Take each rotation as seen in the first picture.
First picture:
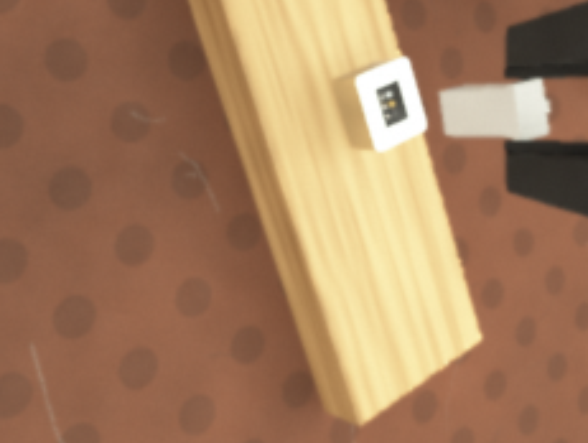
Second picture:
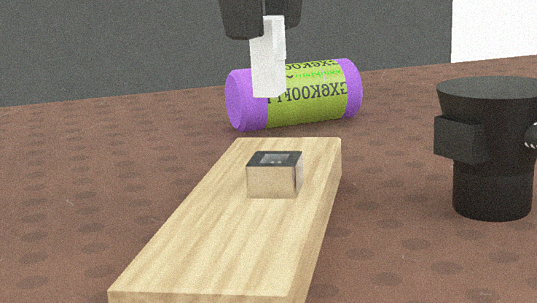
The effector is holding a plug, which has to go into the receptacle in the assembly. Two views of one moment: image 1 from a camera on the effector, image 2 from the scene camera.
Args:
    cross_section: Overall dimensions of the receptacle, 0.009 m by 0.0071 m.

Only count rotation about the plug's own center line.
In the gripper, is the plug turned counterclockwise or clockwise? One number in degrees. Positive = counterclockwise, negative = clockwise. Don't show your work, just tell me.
11
